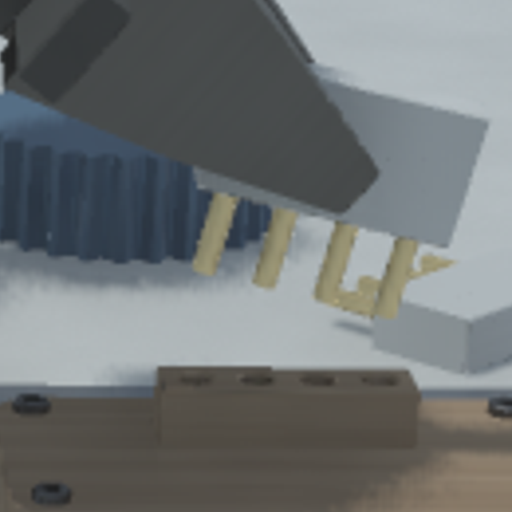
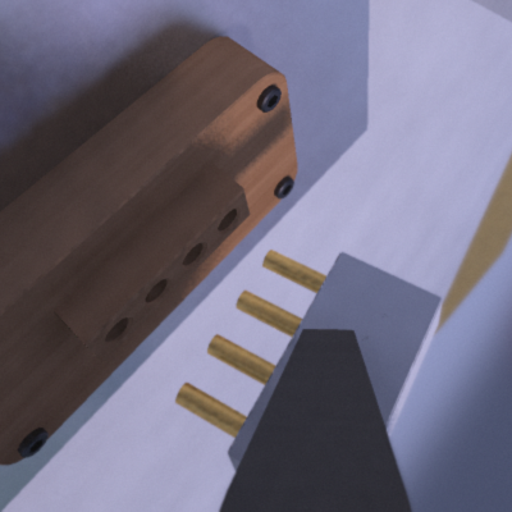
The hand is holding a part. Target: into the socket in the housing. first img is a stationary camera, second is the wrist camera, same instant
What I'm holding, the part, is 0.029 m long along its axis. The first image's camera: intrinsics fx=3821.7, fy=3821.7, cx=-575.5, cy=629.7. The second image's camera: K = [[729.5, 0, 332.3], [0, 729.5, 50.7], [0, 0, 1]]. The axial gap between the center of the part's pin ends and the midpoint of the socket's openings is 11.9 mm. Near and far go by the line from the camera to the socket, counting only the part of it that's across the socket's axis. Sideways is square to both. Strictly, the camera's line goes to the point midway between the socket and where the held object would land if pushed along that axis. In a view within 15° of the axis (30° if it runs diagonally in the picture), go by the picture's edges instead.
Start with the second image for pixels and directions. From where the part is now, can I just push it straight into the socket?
No. Tilt the part's back end 13° down in the image, pivoting on its leading end. Turn it 4° counterclockwise, as seen from its back end. Then push it straight in.

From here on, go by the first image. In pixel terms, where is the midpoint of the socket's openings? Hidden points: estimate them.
(287, 378)

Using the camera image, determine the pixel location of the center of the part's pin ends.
(293, 292)

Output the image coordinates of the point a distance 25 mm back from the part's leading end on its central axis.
(350, 110)

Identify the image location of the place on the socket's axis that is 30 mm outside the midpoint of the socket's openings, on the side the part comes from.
(304, 158)

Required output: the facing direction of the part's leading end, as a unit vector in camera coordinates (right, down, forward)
[-0.21, 0.90, 0.37]

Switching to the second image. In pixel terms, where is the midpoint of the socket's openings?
(176, 273)

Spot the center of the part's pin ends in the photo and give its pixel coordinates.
(227, 321)

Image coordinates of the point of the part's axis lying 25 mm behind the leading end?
(372, 398)

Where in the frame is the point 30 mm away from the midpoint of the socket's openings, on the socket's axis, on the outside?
(315, 401)

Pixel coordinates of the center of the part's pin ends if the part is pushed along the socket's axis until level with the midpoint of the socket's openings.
(176, 274)

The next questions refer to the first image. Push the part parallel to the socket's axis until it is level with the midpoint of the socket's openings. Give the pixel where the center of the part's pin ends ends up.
(286, 378)
